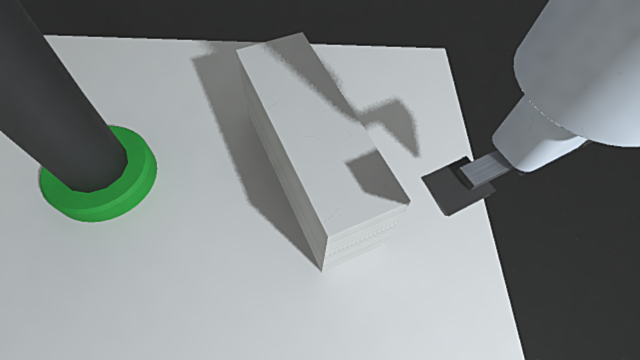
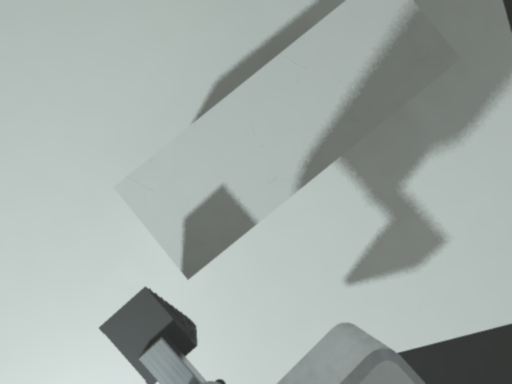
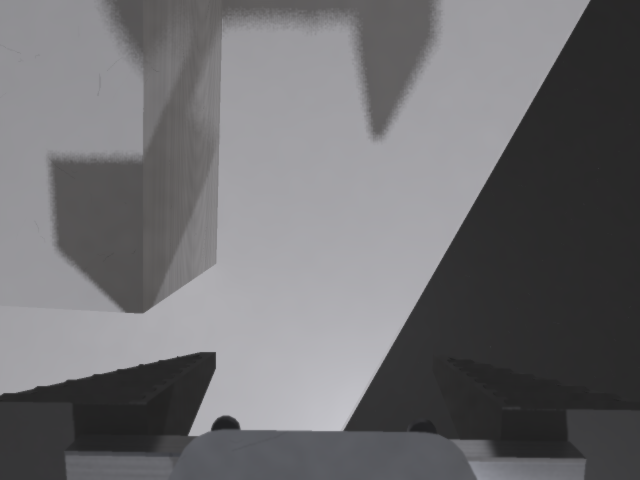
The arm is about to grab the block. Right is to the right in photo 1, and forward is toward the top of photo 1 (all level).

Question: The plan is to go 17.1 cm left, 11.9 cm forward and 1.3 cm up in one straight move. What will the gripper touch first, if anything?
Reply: The block
